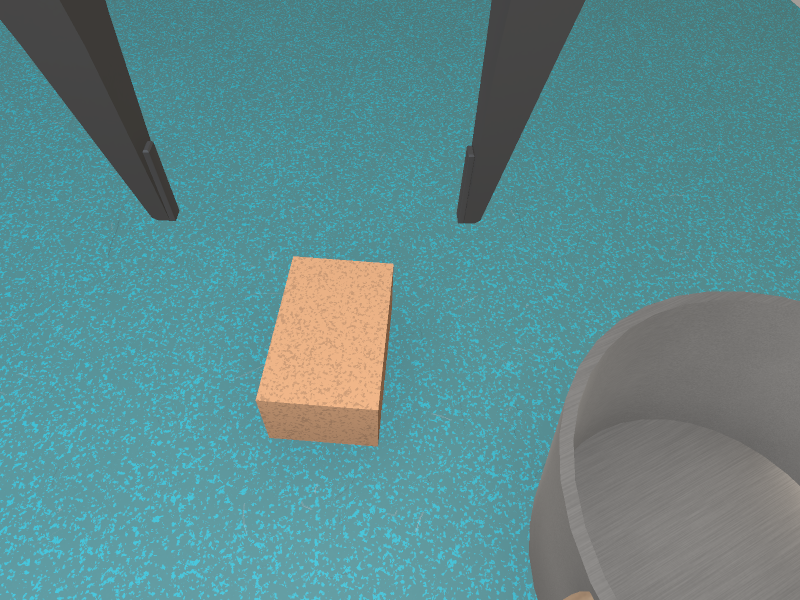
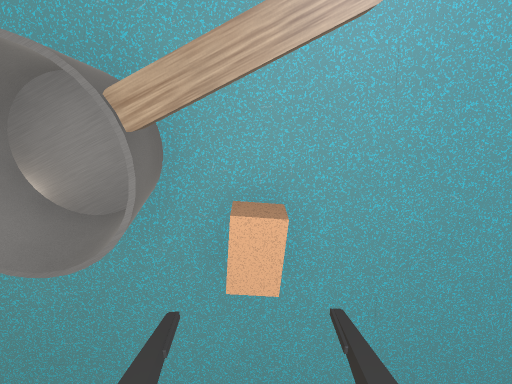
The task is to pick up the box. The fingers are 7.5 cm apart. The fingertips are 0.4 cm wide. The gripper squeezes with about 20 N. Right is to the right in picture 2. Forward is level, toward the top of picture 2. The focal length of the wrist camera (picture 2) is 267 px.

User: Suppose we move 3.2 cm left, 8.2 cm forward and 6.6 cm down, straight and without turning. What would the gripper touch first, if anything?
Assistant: The pan

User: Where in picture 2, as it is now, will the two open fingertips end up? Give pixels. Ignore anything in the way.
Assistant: (144, 132) and (262, 131)

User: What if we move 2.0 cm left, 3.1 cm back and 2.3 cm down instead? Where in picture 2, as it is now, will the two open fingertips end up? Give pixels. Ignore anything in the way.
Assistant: (161, 326) and (282, 323)

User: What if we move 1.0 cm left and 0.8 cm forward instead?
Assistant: (157, 300) and (310, 297)

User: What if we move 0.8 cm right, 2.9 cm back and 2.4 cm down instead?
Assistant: (207, 322) and (328, 319)

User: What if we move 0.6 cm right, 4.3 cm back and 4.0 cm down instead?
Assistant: (209, 320) and (317, 318)

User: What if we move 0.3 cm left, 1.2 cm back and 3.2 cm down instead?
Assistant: (189, 292) and (308, 290)

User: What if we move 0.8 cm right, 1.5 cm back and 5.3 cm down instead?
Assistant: (212, 273) and (318, 271)

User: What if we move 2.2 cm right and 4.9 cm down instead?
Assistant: (231, 259) and (342, 257)
